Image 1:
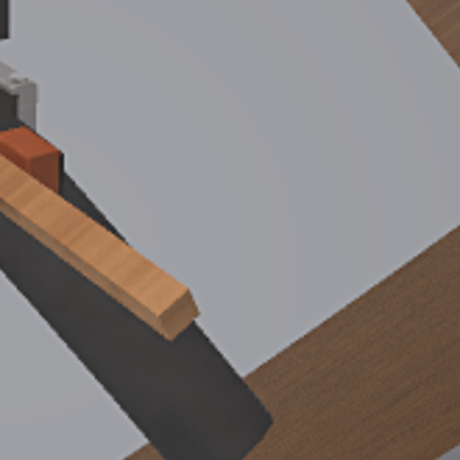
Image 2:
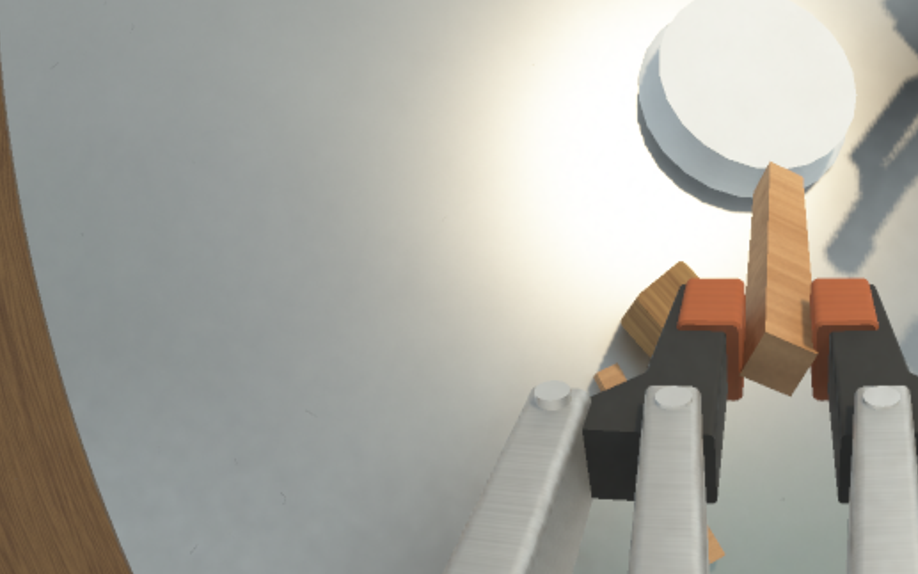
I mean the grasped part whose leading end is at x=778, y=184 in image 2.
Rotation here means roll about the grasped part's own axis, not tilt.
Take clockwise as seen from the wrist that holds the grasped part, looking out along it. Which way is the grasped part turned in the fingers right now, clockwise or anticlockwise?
clockwise
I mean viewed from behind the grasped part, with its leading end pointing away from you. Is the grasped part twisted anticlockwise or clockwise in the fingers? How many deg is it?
27.1° clockwise
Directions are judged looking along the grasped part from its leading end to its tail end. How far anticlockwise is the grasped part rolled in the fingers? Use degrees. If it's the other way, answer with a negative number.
27.1
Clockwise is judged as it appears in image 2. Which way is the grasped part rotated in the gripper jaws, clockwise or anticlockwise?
clockwise
